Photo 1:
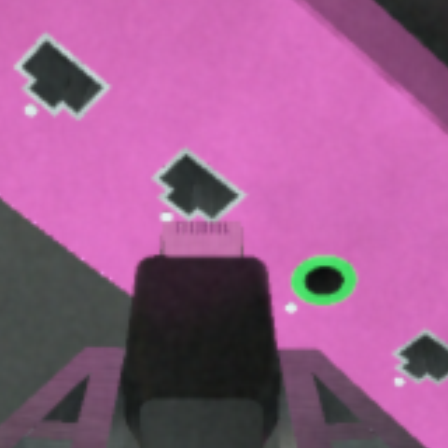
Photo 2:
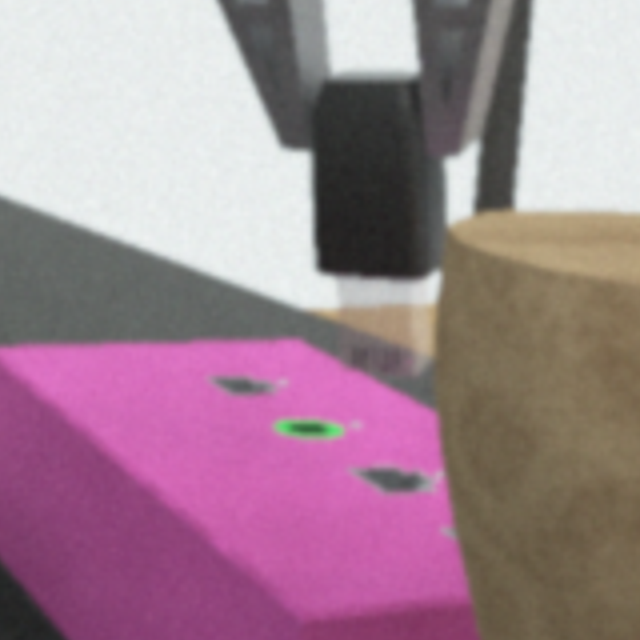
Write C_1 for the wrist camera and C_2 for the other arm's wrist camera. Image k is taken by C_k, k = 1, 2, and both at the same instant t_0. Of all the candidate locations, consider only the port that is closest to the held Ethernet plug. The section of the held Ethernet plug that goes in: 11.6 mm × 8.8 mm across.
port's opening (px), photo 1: [199, 186]
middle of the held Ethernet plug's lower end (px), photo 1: [201, 239]
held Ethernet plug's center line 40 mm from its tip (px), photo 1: [201, 412]
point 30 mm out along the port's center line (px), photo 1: [181, 302]
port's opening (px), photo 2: [391, 480]
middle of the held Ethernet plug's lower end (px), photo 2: [385, 368]
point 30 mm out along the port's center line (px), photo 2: [408, 281]
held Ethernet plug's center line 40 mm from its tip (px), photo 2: [376, 97]
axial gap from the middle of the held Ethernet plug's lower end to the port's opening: 17 mm
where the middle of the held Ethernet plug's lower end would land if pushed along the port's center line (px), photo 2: [375, 480]
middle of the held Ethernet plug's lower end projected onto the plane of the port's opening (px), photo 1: [209, 179]
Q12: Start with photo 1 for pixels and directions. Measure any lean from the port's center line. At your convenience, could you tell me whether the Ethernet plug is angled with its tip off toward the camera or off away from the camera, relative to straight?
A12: Away
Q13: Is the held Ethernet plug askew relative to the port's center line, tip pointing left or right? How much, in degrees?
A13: left, 4 degrees
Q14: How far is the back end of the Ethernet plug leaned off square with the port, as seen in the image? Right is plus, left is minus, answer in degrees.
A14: 4°
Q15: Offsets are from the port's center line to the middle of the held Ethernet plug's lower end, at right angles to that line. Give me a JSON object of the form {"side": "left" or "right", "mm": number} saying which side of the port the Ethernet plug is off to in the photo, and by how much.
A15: {"side": "right", "mm": 2}
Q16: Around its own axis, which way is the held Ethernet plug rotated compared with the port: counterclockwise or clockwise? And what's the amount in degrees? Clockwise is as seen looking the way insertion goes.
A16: counterclockwise, 42 degrees
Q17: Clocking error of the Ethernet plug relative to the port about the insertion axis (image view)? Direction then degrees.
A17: CCW 42 deg
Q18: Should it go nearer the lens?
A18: No
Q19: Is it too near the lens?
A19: Yes
